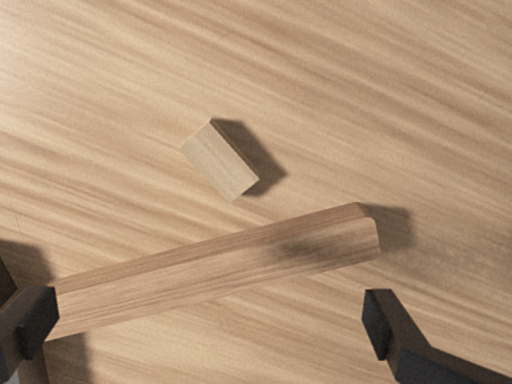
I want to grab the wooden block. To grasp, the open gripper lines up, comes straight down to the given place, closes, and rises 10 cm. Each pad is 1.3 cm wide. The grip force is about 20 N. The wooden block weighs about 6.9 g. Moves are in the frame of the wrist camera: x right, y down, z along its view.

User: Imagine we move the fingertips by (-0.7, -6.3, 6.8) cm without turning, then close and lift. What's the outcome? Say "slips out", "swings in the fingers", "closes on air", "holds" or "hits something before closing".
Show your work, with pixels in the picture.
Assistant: Open fingertips: (107, 146) and (316, 149)
Their height above the table: 0.6 cm
Way in: clear.
The fingers overlap it by 0.8 cm from their tips.
Width at the pads: 3.0 cm
Once gripped, the pads press on it head-on.
Weight: about 6.9 g
Center of mass: (220, 160), 0.8 cm horizontally from the middle of where it's gripped
The pads can hold that.
Answer: holds

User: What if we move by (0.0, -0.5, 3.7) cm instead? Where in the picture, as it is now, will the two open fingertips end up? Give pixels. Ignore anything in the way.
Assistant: (98, 268) and (341, 271)

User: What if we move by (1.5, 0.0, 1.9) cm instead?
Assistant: (118, 289) and (387, 291)
